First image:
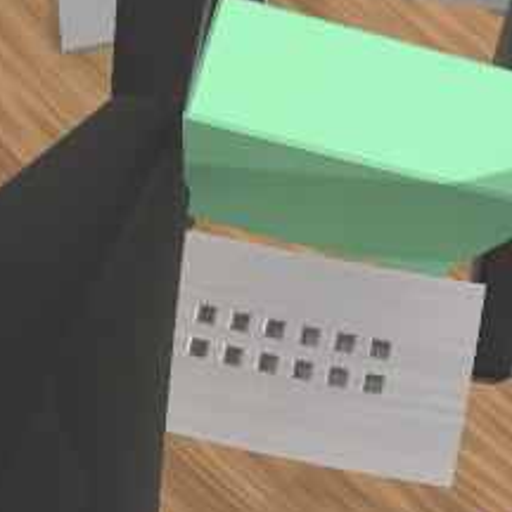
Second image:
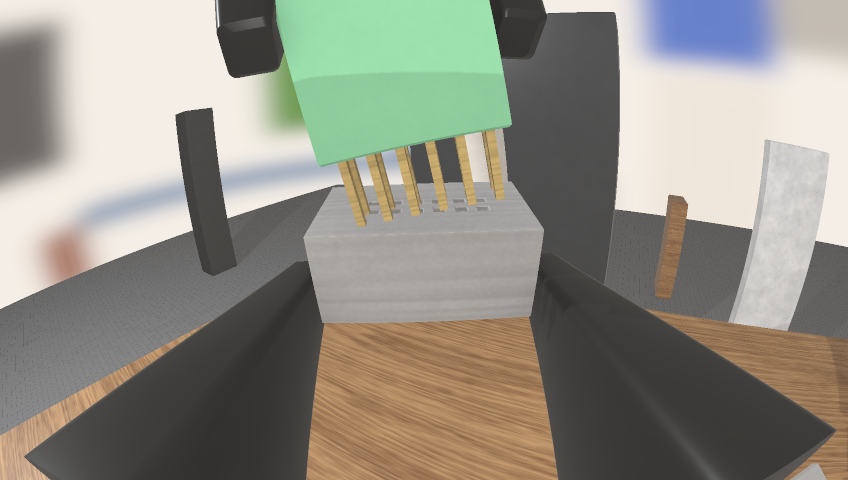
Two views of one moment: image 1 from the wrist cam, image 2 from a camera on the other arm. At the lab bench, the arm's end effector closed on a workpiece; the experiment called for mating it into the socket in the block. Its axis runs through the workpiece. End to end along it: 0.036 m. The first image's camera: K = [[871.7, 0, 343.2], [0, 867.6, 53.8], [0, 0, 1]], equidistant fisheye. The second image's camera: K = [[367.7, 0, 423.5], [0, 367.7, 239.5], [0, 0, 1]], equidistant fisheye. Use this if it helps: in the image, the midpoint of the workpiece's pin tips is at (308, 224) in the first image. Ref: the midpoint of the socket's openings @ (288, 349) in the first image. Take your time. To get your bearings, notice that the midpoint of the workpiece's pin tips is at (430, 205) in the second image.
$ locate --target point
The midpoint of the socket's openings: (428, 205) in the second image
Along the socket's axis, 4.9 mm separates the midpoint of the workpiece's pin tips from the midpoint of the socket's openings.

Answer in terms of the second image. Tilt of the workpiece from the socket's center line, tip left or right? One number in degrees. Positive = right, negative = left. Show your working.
Tip at (430, 205)
20 mm back along its center line: (392, 48)
If it were straight, that would be at (425, 43)
The difference has a component of 33.0 px left
At about 8.91 px/mm, that's 33.0 / 8.91 = 3.7 mm
Its rear end leans asin(3.7 / 20) = 11° that way, so its tip points right
Answer: +11

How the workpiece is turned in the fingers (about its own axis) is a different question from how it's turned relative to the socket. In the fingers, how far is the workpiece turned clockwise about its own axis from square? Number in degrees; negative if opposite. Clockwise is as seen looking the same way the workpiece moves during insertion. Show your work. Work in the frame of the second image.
Across its tip, its midline runs from (360, 219) to (501, 192)
Square in the fingers, that would run from (359, 226) to (496, 186)
So it's rolled about 13° clockwise
Answer: +13

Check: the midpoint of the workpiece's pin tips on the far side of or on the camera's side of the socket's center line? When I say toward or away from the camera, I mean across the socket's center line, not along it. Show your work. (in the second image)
Tip at (430, 205), socket at (428, 205)
Gap along the axis ≈ 4.9 mm
Pushed straight in, it lands at (430, 239)
Its miss has a component of 33.9 px towards the camera
Scale that way ≈ 2.88 px/mm
Offset = 33.9 / 2.88 = 11.8 mm
Answer: camera's side
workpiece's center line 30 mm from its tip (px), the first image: (369, 132)
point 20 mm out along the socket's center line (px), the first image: (267, 325)
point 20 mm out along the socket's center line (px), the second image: (424, 79)
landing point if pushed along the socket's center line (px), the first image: (311, 235)

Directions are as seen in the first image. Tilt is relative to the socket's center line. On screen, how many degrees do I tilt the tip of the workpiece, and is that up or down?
2°, down

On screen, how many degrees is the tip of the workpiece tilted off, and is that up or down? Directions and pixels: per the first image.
2°, up
